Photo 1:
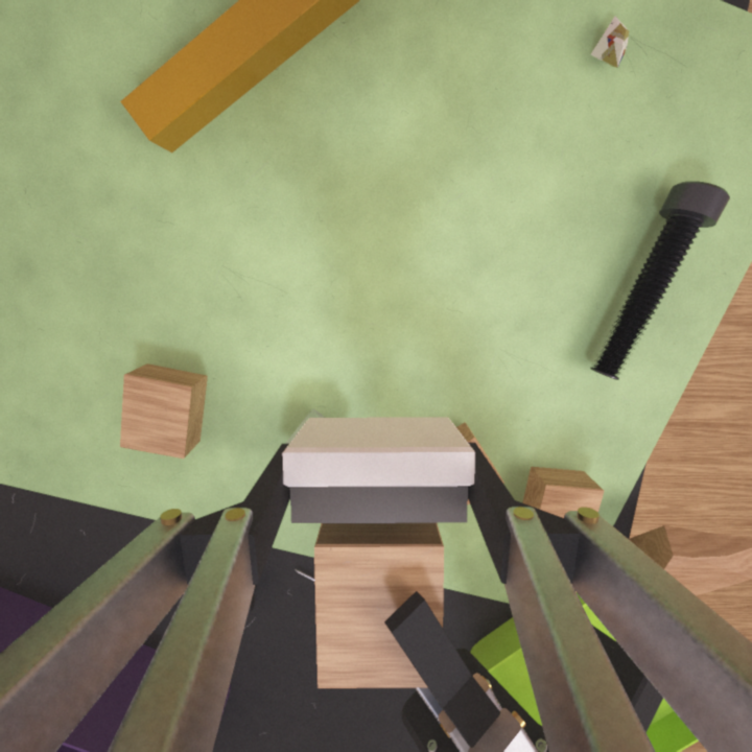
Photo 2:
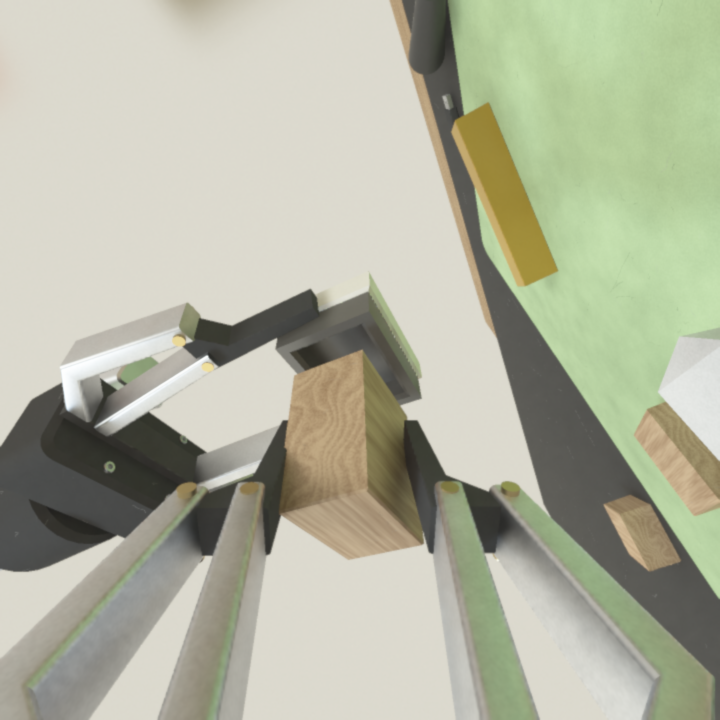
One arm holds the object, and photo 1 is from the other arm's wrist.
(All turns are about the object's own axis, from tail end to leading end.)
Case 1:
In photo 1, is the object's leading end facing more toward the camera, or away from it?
toward
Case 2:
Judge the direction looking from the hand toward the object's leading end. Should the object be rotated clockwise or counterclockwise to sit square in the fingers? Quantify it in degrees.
clockwise, 27°
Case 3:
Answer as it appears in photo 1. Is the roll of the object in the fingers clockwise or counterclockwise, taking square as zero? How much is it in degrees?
clockwise, 27°
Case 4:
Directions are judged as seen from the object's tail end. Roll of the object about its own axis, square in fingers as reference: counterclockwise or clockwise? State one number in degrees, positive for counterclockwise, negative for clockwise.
+27
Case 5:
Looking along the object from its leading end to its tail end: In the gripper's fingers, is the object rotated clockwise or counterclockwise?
clockwise
